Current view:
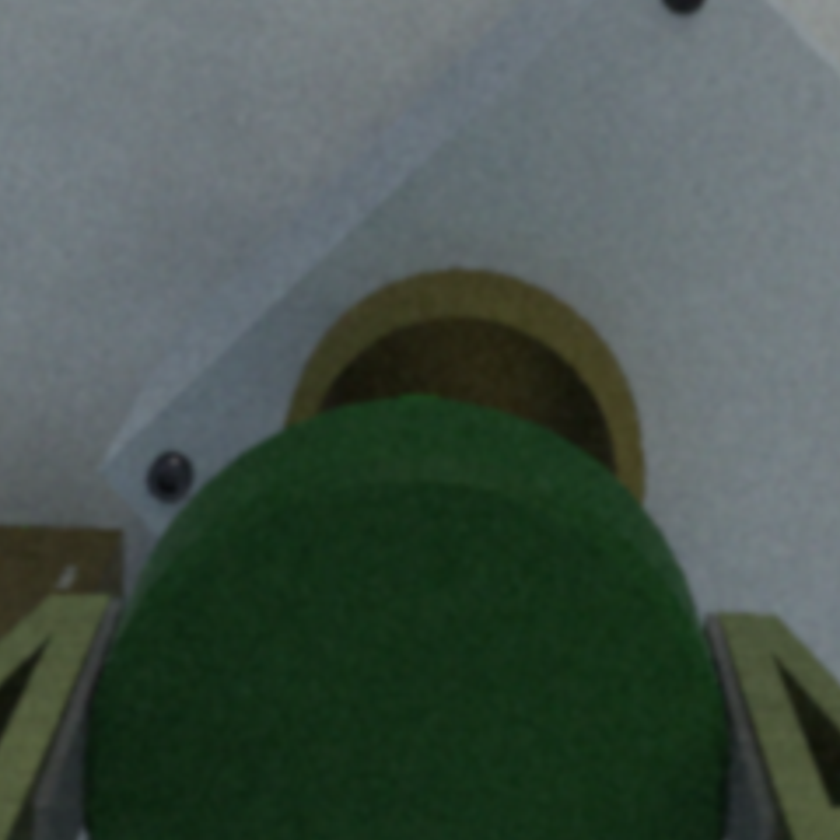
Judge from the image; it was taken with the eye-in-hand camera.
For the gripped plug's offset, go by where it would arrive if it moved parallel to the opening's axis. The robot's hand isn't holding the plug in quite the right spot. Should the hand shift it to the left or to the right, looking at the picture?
It should shift it to the right.

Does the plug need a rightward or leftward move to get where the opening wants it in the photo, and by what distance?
Rightward, 3.0 mm

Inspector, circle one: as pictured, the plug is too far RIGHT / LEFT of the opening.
Left

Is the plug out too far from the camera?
No

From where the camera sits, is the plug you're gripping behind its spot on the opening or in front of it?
In front

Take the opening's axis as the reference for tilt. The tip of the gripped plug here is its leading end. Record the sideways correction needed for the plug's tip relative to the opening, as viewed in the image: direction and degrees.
Right, 4°
